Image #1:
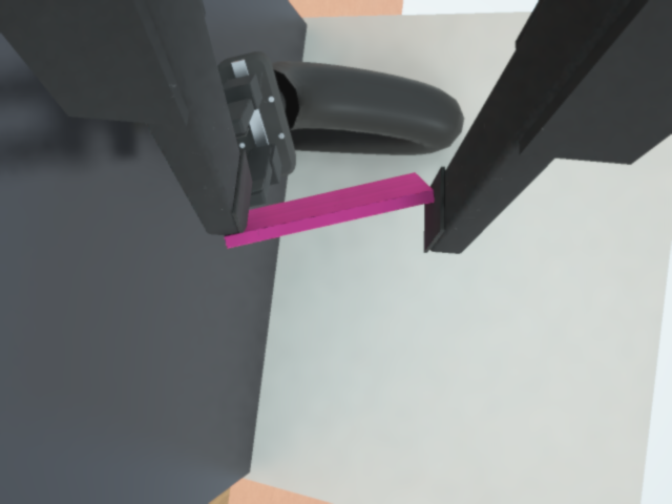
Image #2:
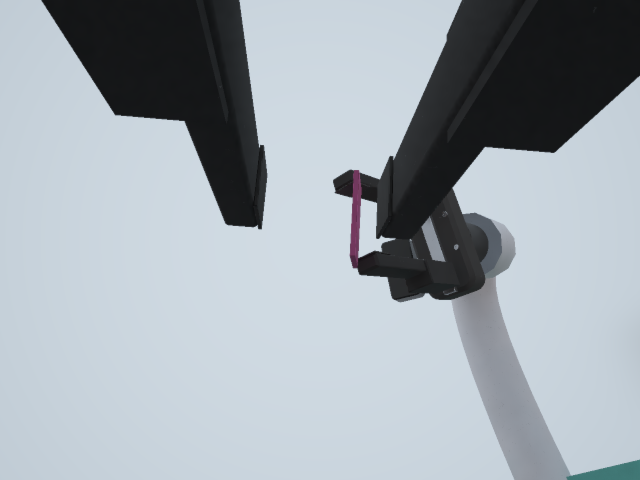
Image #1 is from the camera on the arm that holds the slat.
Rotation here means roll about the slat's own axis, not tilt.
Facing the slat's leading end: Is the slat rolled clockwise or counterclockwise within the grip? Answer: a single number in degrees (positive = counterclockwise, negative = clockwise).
-18
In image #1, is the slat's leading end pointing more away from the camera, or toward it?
away
